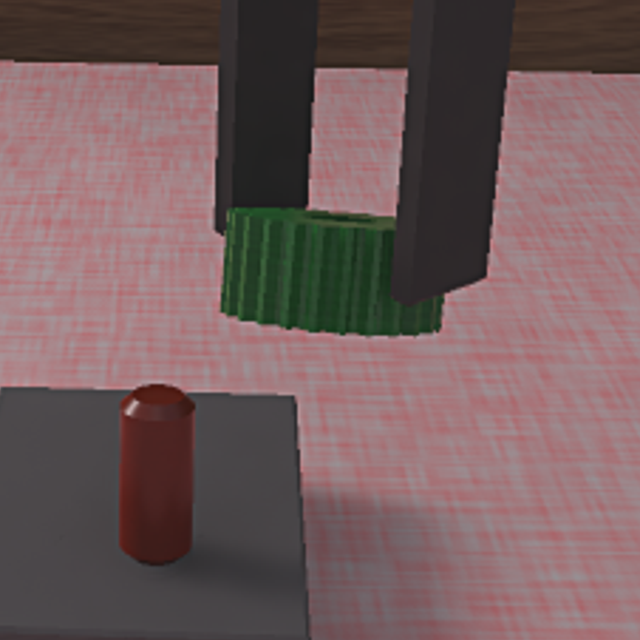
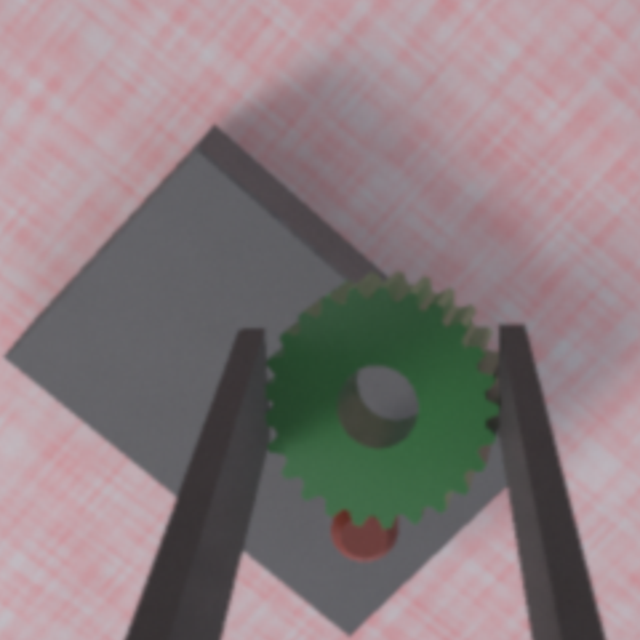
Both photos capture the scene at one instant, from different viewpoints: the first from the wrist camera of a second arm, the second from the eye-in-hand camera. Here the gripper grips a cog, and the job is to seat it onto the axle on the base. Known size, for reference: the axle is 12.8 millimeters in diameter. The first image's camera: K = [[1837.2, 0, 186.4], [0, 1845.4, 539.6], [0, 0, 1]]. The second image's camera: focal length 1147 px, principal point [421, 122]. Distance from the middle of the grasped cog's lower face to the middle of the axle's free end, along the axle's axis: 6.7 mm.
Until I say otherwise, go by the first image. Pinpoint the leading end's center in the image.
[329, 319]

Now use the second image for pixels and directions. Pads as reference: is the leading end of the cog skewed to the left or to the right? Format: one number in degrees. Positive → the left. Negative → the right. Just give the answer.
-8.3

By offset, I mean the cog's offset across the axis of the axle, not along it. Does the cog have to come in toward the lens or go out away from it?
out

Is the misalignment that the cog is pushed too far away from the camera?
No

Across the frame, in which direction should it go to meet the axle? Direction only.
left

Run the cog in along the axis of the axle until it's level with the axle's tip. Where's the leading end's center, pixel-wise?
[395, 365]

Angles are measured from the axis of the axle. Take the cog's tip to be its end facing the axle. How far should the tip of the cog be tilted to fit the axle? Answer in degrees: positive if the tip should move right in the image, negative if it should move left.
-9.1°

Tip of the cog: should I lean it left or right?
Left.

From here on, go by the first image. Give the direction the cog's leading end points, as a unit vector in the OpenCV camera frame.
[-0.07, 0.97, 0.24]

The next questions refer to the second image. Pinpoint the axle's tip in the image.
[364, 537]

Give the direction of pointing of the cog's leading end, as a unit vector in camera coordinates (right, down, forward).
[0.14, -0.01, 0.99]

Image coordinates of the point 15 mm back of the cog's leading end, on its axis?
[380, 403]

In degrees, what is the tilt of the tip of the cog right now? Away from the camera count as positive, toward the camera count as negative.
+11.4°

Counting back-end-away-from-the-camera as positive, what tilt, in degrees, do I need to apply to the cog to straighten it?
11.4 degrees

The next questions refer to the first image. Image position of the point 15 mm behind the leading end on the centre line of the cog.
[337, 233]

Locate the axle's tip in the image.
[158, 394]

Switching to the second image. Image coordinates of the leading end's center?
[394, 381]

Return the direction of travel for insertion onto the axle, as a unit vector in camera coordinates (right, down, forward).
[-0.01, -0.22, 0.98]

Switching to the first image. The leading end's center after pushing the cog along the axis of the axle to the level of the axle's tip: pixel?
[327, 355]

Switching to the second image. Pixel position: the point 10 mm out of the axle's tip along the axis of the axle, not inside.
[362, 569]

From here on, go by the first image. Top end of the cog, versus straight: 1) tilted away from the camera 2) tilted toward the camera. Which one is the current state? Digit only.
1

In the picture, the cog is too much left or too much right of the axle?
Too much right
